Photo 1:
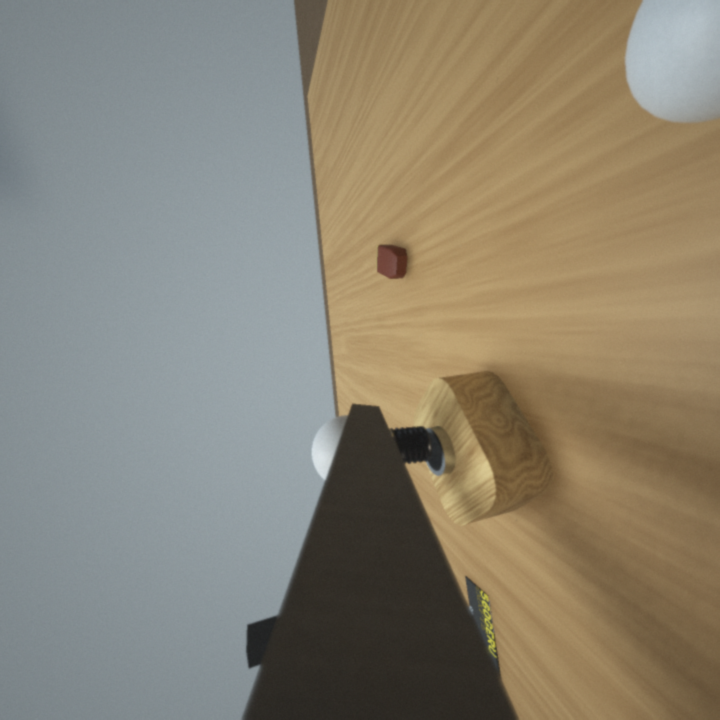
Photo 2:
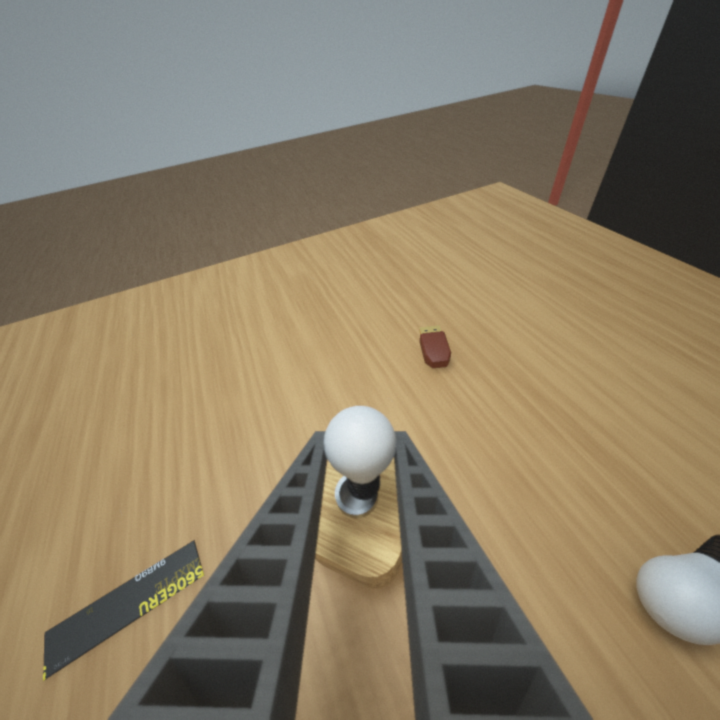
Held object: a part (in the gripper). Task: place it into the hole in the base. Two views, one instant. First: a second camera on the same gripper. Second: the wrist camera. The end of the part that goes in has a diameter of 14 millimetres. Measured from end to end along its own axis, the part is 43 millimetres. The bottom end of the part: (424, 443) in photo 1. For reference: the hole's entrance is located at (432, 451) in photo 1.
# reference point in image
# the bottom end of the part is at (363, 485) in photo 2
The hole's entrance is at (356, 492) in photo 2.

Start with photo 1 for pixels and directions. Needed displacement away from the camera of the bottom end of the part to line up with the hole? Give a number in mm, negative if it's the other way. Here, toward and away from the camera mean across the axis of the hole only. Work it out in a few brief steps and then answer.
Photo 1: leading end at (424, 443), hole at (432, 451)
Photo 2: leading end at (363, 485), hole at (356, 492)
Let g be the gap along the axis, d the offset away from photo 1's camera, and s the offset downward in photo 1
s ≈ -3.5 mm
In photo 1 it looks 2.1 mm out along the axis: 0.9 g + 0.43 d + 0.01 s = 2.1
In photo 2 it looks 1.8 mm out along the axis: 0.39 g + 0.78 d - 0.49 s = 1.8
Solving: g = 3.0 mm, d = -1.4 mm
So: 1.4
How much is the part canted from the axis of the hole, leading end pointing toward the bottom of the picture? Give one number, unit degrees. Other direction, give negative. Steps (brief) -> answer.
Leading end at (424, 443)
30 mm back along its center line: (347, 450)
If it were straight, that would be at (349, 458)
The difference has a component of 8.3 px toward the top of the picture
At about 2.87 px/mm, that's 8.3 / 2.87 = 2.9 mm
Its back end leans asin(2.9 / 30) = 6° that way, so its leading end points toward the bottom of the picture
So: 6
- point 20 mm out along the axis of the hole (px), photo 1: (383, 461)
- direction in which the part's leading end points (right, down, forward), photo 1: [0.98, -0.04, 0.21]
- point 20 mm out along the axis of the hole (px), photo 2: (351, 470)
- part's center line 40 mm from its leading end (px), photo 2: (358, 424)
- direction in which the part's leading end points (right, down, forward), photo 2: [0.06, 0.75, 0.66]
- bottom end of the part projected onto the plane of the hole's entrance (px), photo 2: (364, 488)
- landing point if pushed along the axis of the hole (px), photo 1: (431, 442)
